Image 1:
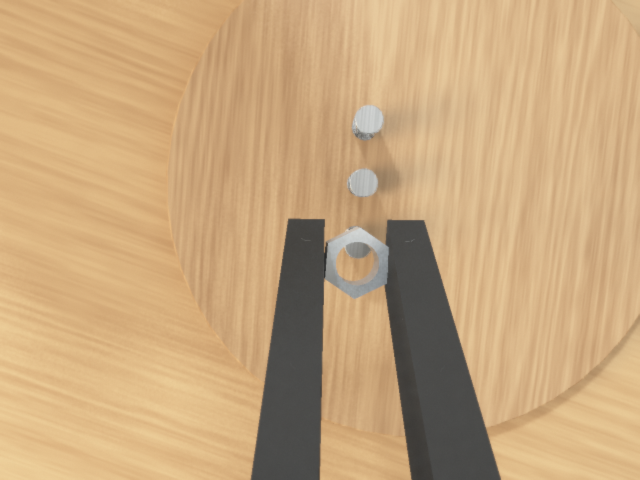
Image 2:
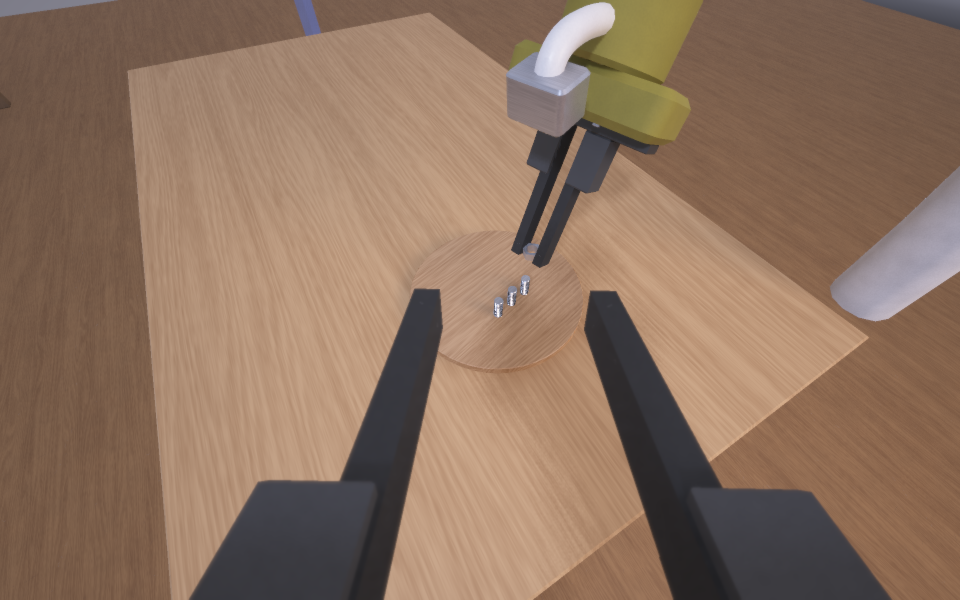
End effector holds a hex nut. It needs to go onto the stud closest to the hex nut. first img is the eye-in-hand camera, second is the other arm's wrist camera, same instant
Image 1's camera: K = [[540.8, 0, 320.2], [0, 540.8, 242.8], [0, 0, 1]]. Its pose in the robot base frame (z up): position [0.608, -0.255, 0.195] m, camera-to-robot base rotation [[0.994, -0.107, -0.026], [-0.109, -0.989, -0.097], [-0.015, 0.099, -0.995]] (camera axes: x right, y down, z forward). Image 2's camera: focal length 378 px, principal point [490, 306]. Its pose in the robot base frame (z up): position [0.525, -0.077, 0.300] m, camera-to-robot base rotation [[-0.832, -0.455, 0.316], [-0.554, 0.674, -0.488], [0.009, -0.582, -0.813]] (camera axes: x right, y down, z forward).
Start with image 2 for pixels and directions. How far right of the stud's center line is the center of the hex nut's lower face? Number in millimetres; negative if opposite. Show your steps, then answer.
Leading end at [531, 255], stud at [525, 278]
Gap along the axis ≈ 30.6 mm
Pushed straight on, it lands at [528, 279]
Its miss has a component of 2.9 px right
Scale that way ≈ 1.16 px/mm
Offset = 2.9 / 1.16 = 2.5 mm
Answer: 2.5

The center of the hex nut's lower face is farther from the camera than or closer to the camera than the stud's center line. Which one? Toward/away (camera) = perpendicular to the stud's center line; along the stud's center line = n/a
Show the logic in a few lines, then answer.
Leading end at [531, 255], stud at [525, 278]
Gap along the axis ≈ 30.6 mm
Pushed straight on, it lands at [528, 279]
Its miss has a component of 1.1 px closer to the camera
Scale that way ≈ 0.89 px/mm
Offset = 1.1 / 0.89 = 1.2 mm
Answer: closer

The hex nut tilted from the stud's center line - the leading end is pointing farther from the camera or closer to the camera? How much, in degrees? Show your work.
If it were straight, the hex nut would be seen about 44° from end-on
It's seen about 45° from end-on
Its tail end leans 45 - 44 = 1° farther from the camera, so its leading end points closer to the camera
Answer: closer, 1°

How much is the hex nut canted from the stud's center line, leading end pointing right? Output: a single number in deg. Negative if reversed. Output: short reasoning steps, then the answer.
Leading end at [531, 255]
10 mm back along its center line: [532, 246]
If it were straight, that would be at [533, 246]
The difference has a component of 1.1 px left
At about 1.29 px/mm, that's 1.1 / 1.29 = 0.9 mm
Its tail end leans asin(0.9 / 10) = 5° that way, so its leading end points right
Answer: 5
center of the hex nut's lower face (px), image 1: [353, 260]
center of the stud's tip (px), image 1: [358, 245]
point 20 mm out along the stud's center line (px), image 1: [362, 253]
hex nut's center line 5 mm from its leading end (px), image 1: [356, 262]
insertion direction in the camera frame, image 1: [0.02, -0.10, 0.99]
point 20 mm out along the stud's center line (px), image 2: [527, 262]
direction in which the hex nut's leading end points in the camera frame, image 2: [0.07, 0.60, 0.80]
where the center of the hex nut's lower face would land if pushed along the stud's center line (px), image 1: [348, 245]
